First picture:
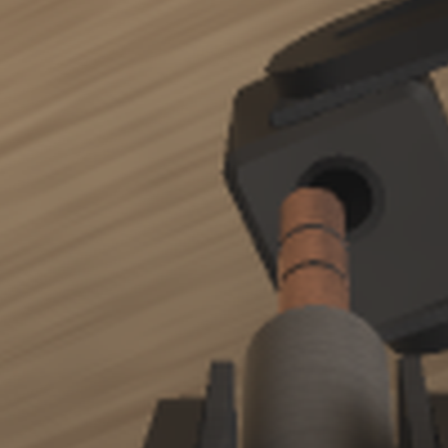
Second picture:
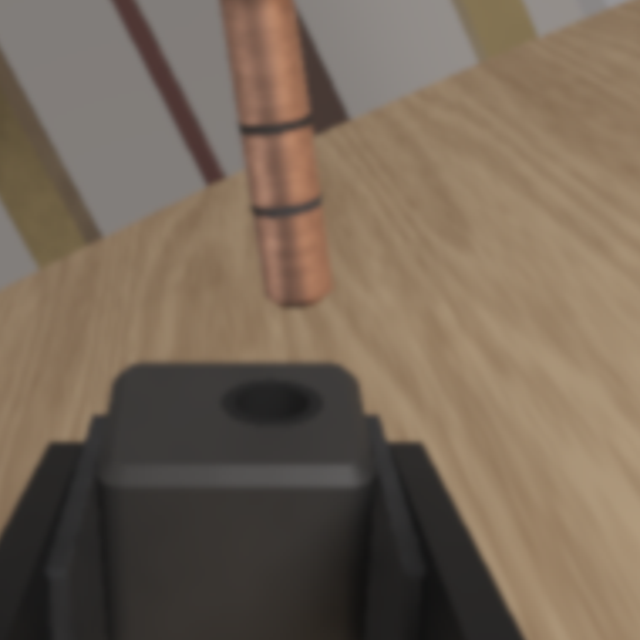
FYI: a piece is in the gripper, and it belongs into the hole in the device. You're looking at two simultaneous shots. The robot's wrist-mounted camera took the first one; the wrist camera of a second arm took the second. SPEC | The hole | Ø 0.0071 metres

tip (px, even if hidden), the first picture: (311, 212)
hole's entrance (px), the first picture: (339, 200)
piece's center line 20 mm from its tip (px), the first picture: (314, 310)
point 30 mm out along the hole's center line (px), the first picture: (346, 294)
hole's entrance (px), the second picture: (272, 402)
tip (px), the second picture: (300, 300)
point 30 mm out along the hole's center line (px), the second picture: (276, 90)
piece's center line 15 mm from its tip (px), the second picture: (277, 143)
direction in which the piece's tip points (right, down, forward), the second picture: [0.15, 0.86, 0.49]
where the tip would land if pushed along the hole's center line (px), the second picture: (298, 392)
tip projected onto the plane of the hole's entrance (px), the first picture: (311, 186)

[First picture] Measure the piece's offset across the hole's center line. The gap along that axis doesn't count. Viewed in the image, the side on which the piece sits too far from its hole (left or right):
Left

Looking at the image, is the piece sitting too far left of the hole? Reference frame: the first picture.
Yes

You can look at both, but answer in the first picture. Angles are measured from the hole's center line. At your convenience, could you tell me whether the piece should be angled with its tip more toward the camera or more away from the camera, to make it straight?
Away

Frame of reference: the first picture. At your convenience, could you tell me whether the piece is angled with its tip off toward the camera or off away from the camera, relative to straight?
Toward

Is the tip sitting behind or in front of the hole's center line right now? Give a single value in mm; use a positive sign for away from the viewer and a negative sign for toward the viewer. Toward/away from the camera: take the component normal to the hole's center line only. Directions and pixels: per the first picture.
-2

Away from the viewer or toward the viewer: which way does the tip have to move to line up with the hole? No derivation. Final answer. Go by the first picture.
away

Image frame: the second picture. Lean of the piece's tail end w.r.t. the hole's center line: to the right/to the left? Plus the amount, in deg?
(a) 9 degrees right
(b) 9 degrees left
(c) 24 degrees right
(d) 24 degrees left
b

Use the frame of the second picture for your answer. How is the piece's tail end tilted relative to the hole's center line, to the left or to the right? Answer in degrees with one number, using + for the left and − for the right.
9
